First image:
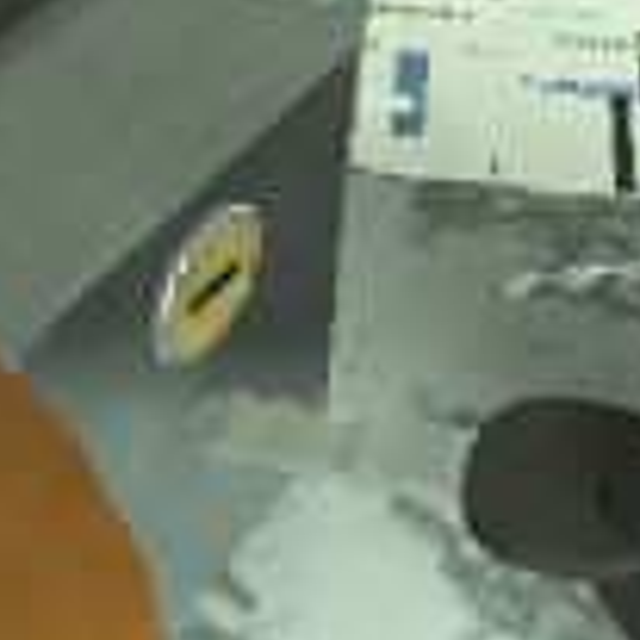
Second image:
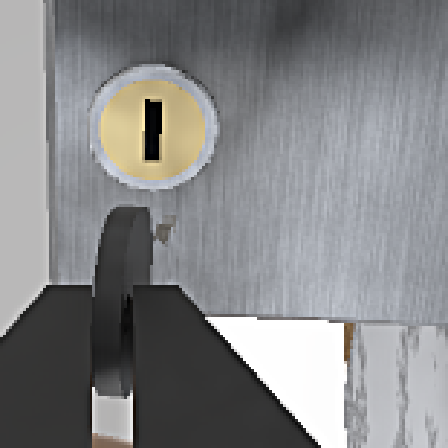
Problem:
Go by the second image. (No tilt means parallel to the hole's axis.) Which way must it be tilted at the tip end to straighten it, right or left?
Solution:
left

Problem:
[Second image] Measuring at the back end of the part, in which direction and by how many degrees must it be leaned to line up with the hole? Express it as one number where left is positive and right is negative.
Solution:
-8°

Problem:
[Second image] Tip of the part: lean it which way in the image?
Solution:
Left

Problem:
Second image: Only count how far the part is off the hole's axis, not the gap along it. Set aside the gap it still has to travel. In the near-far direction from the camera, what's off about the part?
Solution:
It's too far from the camera.

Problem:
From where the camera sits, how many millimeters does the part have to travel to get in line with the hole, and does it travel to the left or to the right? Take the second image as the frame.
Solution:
4.0 mm, to the left

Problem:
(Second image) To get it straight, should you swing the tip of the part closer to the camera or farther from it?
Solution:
closer

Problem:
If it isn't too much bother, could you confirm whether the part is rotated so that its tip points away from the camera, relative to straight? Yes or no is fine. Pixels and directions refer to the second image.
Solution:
Yes
